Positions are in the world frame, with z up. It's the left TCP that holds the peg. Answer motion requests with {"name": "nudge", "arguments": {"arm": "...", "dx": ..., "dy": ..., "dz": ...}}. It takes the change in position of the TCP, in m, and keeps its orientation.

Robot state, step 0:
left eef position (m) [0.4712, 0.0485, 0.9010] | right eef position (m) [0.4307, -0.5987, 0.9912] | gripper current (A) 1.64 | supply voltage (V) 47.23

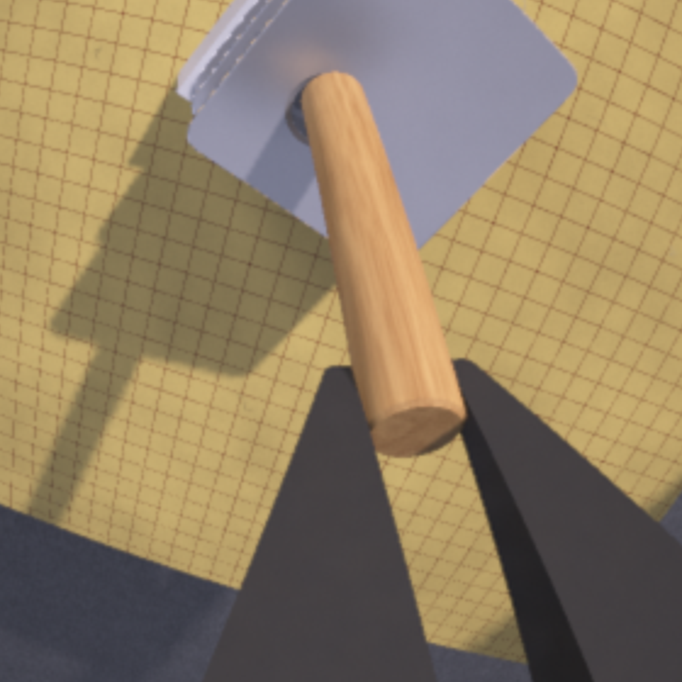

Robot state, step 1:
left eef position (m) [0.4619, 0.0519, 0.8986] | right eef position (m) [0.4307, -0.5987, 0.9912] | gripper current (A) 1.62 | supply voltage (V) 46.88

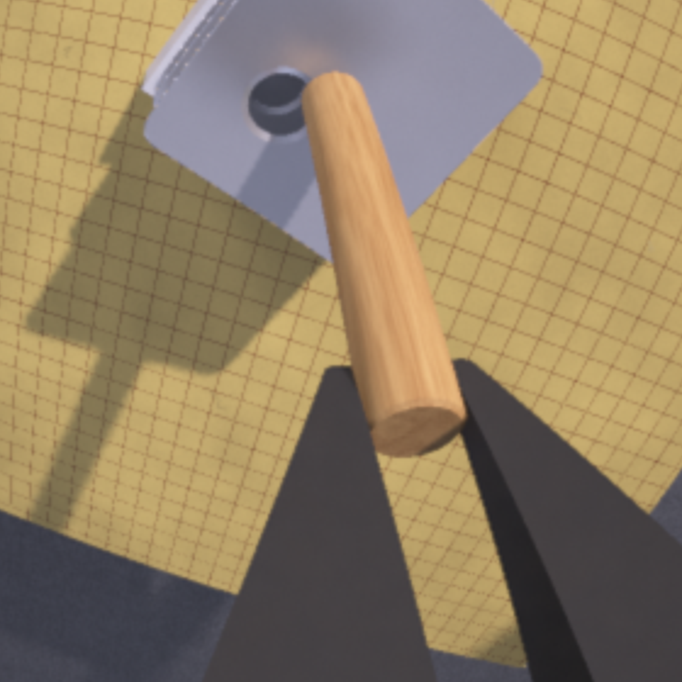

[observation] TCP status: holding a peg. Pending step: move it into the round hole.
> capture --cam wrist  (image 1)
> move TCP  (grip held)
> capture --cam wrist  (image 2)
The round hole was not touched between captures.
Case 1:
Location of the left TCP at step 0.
[0.4712, 0.0485, 0.9010]
